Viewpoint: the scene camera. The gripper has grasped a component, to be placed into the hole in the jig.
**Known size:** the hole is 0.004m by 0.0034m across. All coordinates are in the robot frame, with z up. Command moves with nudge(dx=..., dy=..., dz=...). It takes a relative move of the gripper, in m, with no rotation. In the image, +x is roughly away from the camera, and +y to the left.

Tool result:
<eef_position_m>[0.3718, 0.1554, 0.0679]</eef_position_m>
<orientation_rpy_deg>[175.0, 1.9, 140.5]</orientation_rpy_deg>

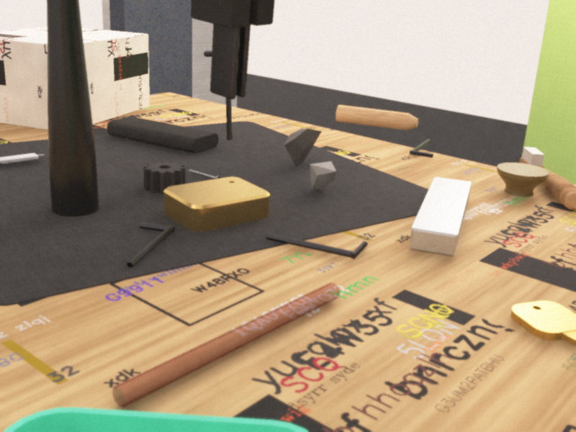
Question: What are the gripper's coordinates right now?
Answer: [0.3718, 0.1554, 0.0679]
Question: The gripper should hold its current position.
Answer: nudge(dx=0.0000, dy=0.0000, dz=0.0000)
